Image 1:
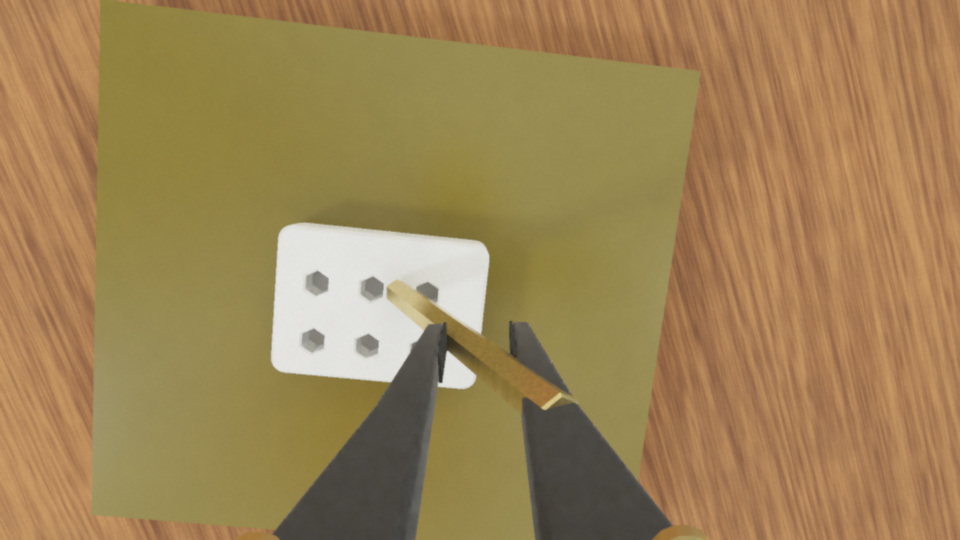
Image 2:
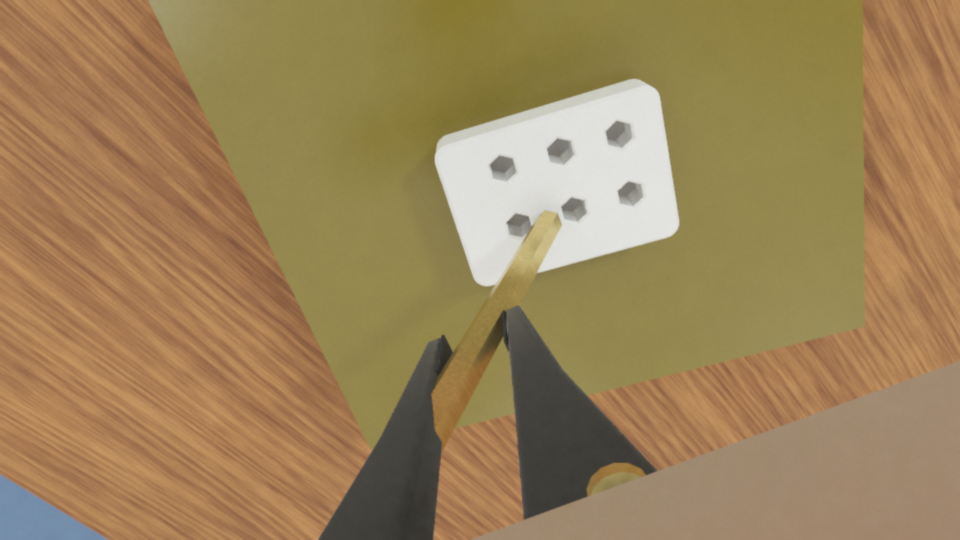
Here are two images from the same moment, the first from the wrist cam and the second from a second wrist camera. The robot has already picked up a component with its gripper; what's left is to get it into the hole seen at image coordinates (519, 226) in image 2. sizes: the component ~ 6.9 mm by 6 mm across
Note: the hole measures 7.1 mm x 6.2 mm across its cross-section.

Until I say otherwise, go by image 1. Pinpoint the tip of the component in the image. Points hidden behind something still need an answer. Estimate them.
(397, 291)

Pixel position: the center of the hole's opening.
(426, 294)

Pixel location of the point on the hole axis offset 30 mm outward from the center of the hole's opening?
(418, 319)

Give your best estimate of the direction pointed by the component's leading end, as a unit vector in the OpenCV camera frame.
[-0.40, -0.18, 0.90]

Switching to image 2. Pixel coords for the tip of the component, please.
(549, 220)

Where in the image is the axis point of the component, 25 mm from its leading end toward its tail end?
(522, 268)

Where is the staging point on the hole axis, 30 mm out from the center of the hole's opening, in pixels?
(530, 277)

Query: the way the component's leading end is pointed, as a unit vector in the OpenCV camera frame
[0.34, -0.50, 0.80]

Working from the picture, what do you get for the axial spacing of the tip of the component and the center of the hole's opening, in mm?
1

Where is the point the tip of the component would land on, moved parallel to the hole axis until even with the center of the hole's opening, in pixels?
(549, 219)

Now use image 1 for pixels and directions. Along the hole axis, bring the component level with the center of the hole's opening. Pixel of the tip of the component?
(397, 290)

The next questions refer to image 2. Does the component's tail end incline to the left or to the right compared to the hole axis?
Left

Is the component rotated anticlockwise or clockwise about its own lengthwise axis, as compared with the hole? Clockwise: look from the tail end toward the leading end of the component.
Anticlockwise

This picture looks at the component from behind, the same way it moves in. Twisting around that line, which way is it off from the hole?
Counterclockwise.

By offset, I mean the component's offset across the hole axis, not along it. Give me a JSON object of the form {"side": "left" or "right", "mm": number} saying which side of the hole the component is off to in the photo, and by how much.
{"side": "right", "mm": 8}

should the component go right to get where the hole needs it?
no

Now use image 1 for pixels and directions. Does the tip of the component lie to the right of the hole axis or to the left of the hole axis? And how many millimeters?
8 mm left

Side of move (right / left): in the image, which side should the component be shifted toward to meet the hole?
Right
